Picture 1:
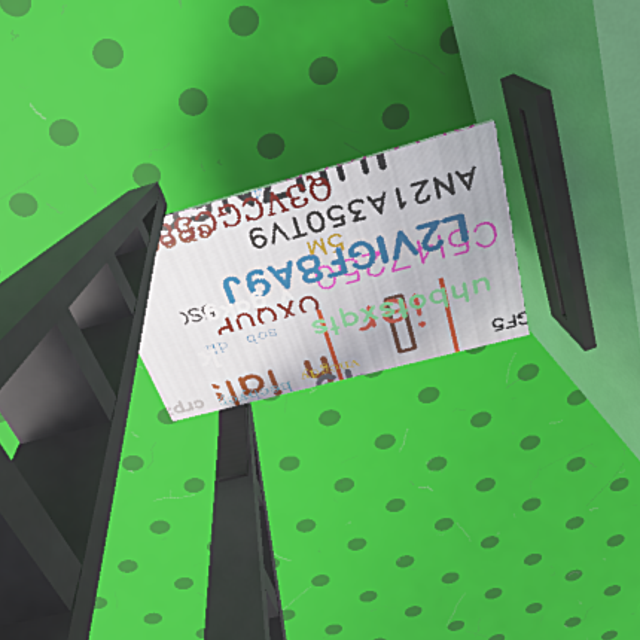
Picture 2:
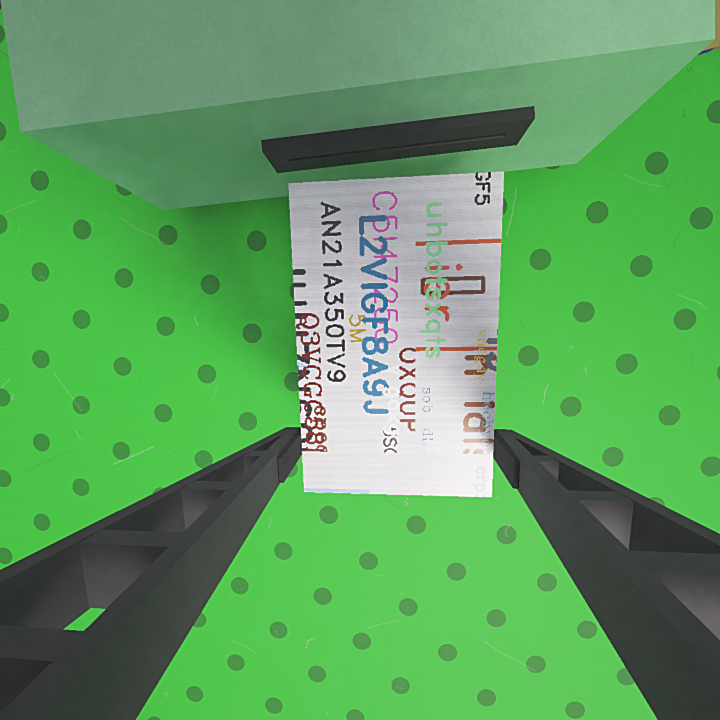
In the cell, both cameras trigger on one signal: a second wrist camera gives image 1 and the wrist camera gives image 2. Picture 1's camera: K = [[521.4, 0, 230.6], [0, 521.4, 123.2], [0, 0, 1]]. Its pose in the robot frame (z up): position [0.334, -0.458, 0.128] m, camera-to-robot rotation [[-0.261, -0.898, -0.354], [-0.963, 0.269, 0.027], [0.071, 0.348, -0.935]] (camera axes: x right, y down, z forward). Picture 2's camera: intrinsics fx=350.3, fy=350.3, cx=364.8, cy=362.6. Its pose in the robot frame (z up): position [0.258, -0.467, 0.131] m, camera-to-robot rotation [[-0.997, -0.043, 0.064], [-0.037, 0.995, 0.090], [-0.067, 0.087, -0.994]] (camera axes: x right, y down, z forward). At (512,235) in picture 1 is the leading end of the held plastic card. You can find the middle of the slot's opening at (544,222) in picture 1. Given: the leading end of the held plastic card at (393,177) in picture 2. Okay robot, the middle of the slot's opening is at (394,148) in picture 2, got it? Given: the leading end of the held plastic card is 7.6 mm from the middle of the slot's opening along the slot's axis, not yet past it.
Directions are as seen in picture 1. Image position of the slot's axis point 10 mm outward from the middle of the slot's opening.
(499,239)
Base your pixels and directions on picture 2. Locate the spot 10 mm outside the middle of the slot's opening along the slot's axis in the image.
(397,189)
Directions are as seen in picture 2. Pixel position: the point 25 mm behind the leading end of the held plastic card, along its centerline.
(393,279)
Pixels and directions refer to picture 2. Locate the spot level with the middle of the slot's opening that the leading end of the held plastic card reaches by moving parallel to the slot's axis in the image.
(390,146)
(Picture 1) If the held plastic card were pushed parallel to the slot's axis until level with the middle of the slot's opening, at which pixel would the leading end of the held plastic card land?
(547,222)
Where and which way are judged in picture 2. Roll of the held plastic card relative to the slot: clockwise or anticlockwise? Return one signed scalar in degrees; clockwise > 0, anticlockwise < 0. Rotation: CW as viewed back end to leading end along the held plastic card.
-1
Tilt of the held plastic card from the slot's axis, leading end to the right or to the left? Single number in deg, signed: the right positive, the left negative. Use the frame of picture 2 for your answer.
4
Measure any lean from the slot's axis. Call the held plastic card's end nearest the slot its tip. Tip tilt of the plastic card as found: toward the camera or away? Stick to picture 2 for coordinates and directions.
As found, the tip is tilted 4° toward the camera.
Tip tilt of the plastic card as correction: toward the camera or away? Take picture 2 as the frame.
As correction, the tip should be tilted 4° away from the camera.
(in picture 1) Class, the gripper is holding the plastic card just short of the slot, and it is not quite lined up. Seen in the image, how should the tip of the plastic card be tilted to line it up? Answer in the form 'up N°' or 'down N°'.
up 5°
